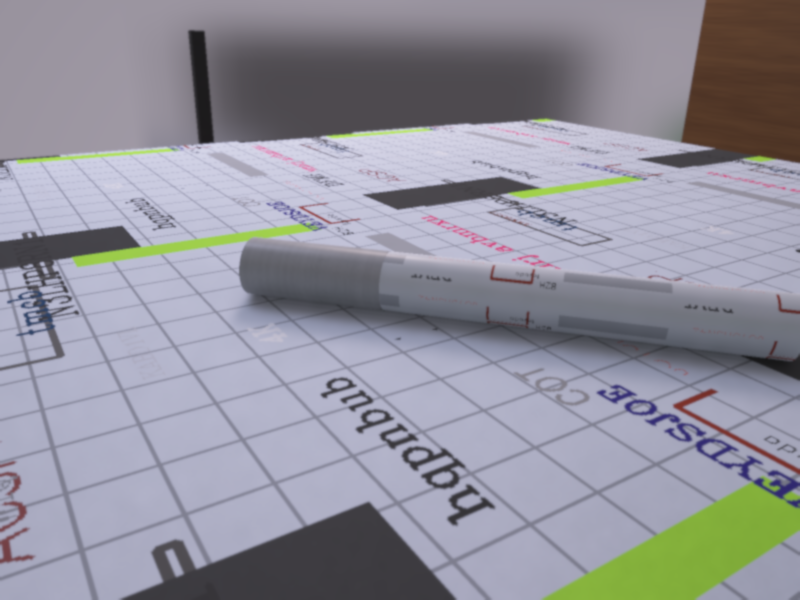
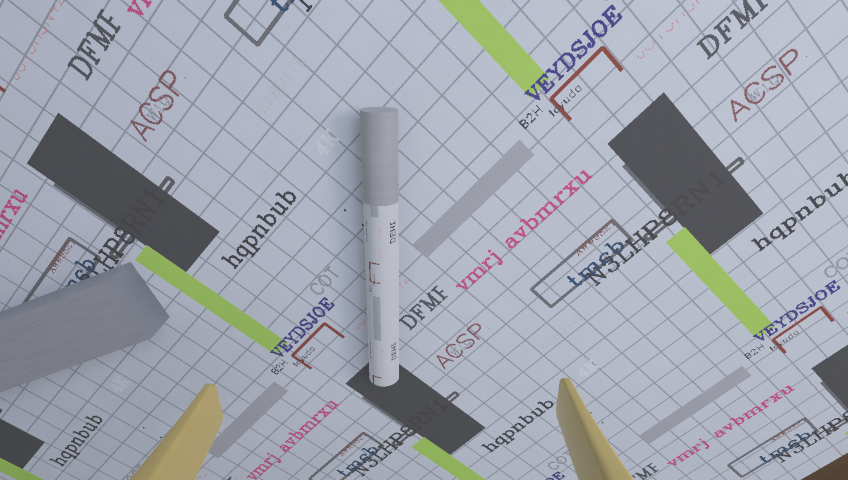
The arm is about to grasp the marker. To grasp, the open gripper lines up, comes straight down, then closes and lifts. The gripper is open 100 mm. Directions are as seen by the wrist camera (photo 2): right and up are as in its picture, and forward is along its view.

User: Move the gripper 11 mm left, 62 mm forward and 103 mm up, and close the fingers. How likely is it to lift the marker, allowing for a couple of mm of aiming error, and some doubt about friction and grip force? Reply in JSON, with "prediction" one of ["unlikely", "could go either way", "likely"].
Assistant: {"prediction": "likely"}
